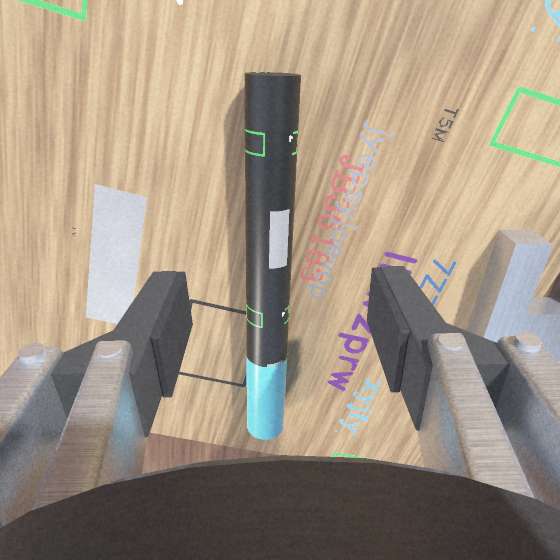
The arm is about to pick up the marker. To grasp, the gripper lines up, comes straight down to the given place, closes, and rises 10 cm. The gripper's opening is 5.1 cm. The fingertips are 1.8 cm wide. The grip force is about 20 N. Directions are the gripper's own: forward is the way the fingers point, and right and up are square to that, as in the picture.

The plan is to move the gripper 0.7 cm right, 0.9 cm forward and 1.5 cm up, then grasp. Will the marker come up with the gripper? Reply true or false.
false
